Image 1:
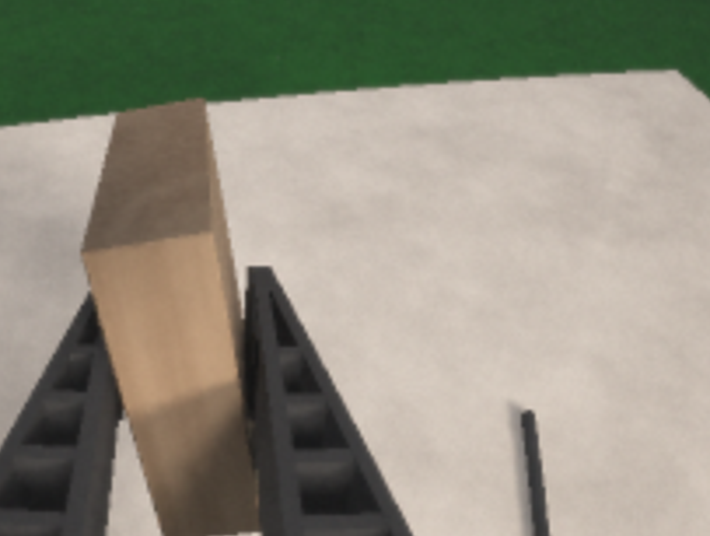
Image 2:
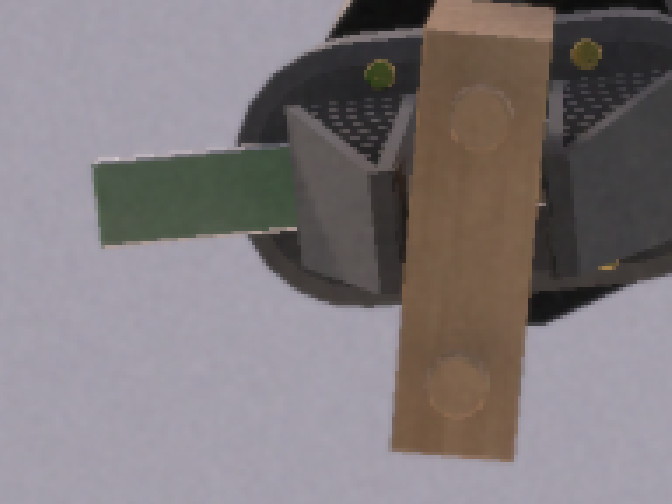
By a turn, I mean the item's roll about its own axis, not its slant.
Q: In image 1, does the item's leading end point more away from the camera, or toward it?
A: Away

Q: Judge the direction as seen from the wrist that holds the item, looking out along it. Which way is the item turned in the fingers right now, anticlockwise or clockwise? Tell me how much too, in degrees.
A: 11° anticlockwise

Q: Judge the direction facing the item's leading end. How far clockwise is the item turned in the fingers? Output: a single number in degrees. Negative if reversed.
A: 11

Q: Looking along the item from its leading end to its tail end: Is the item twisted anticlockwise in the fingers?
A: No

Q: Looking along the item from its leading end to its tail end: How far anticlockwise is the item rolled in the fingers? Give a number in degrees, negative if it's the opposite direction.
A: -11
